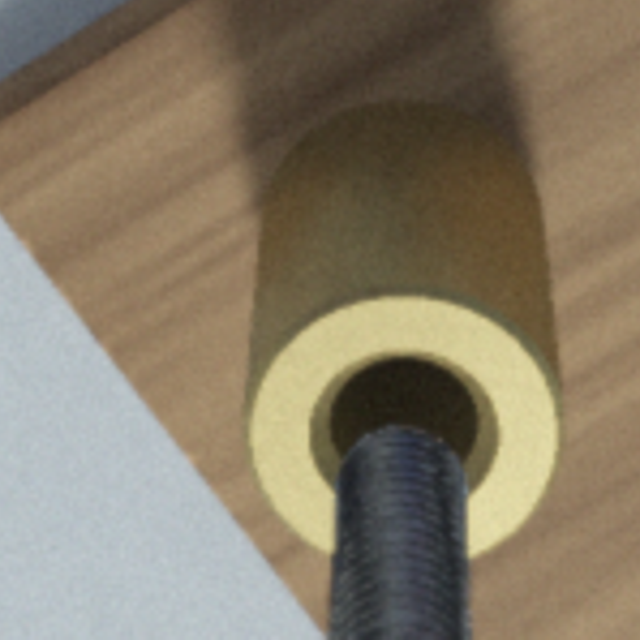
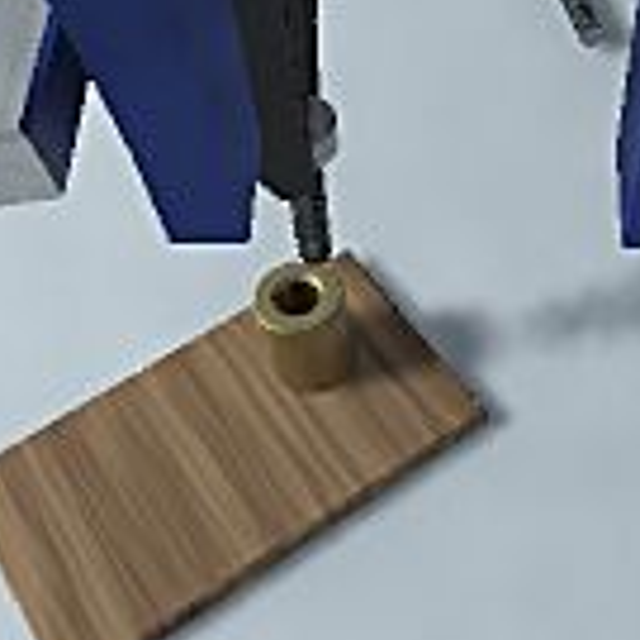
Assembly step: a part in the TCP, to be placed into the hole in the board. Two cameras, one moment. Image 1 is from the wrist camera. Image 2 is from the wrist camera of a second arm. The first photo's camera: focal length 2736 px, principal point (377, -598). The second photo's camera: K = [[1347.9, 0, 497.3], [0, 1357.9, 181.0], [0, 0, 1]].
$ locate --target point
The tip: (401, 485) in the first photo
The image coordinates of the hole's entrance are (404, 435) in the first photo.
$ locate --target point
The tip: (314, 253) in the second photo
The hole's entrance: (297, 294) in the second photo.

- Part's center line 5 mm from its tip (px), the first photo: (400, 562)
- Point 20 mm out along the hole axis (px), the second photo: (272, 204)
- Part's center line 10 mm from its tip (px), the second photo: (308, 205)
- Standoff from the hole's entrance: 9 mm
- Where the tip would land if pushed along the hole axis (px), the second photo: (324, 292)
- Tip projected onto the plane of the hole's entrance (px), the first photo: (400, 350)
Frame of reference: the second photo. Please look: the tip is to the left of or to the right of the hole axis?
Right
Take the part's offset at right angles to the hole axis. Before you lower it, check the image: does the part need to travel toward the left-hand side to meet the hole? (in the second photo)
Yes
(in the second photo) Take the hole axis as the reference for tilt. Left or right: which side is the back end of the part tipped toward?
Right
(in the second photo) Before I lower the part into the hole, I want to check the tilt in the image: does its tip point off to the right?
No
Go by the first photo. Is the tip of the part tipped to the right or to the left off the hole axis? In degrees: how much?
Right, 1°
